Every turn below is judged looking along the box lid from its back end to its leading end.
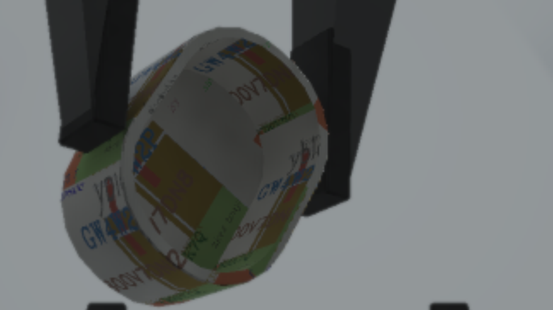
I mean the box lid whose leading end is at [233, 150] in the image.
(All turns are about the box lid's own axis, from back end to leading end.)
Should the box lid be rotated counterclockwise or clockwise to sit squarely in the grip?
clockwise
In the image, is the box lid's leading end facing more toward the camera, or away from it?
toward
